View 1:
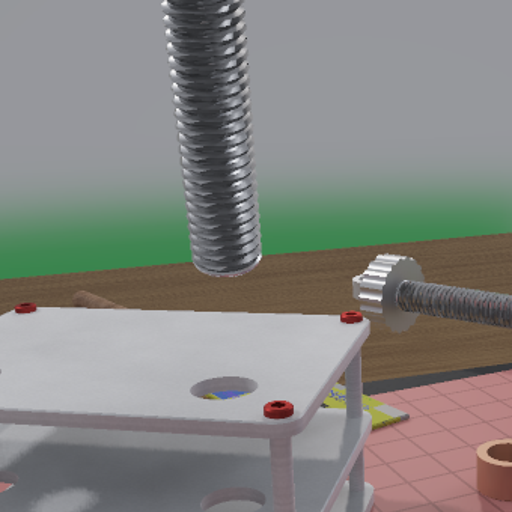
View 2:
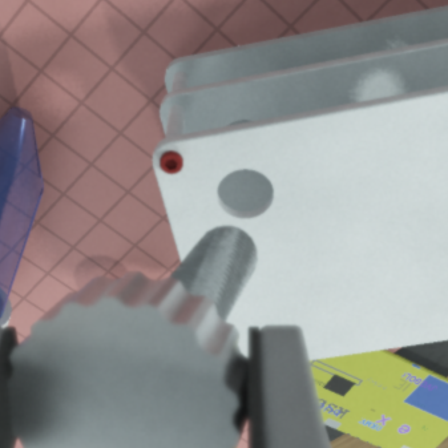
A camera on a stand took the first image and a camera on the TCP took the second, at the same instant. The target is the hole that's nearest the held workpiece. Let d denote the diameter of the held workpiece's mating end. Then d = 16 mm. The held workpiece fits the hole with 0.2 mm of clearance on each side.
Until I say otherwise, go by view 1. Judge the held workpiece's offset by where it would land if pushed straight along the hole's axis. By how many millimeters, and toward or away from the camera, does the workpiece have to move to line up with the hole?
4.0 mm away from the camera.

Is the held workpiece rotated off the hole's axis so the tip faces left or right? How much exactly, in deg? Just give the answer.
Right, 1°

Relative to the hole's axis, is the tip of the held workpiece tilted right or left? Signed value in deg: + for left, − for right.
-1

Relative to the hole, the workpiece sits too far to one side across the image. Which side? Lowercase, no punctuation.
right

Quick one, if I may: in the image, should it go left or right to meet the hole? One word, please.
left

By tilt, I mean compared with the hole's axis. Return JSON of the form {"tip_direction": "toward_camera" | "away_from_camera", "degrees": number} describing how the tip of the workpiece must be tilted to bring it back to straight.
{"tip_direction": "toward_camera", "degrees": 21}

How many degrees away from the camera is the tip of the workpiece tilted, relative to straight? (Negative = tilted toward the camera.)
21°

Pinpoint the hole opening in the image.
[224, 387]

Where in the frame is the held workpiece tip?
[227, 259]

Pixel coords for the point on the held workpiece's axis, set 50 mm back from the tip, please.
[206, 40]

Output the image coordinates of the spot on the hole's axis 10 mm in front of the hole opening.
[221, 348]

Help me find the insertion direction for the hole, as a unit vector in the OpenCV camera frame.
[0.03, 0.95, 0.31]

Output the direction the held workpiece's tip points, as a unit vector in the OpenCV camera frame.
[-0.01, 0.77, 0.64]

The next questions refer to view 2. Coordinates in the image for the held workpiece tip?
[228, 254]

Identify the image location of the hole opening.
[245, 194]

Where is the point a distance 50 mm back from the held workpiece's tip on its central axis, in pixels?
[182, 321]

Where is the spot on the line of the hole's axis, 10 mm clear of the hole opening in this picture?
[245, 213]

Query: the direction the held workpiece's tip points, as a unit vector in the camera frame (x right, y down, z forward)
[0.18, -0.32, 0.93]

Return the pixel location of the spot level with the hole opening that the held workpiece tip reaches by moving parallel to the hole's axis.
[228, 189]

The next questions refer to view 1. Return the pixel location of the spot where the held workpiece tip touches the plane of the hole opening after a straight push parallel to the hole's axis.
[237, 392]
